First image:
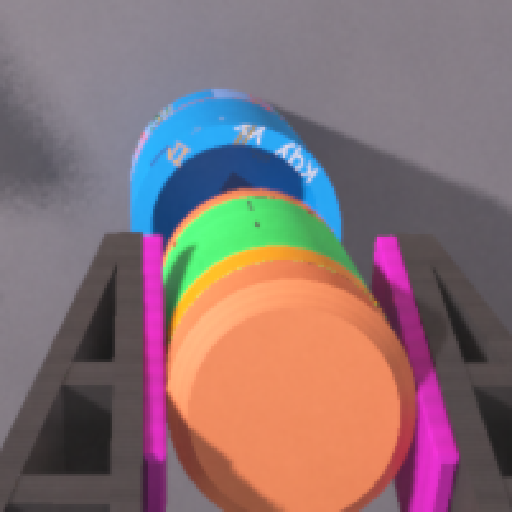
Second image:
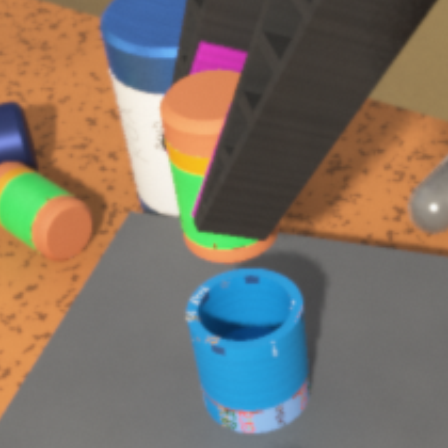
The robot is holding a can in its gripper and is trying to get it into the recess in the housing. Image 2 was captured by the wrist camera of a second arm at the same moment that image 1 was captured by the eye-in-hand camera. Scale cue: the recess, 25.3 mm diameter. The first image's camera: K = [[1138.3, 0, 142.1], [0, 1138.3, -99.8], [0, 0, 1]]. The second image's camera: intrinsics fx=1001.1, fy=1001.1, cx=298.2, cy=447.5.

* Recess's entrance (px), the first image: [236, 229]
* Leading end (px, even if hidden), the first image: [252, 278]
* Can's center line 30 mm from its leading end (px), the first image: [281, 373]
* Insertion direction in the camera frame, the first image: [-0.01, 0.01, 1.00]
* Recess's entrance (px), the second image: [244, 307]
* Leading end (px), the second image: [232, 236]
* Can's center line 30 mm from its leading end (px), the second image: [217, 131]
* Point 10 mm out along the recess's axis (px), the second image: [240, 279]
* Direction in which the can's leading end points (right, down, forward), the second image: [0.06, 0.62, 0.78]
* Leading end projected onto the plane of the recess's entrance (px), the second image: [243, 307]
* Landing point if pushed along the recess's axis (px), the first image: [235, 226]
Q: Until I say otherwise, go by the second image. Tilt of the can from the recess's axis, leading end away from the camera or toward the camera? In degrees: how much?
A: 0°
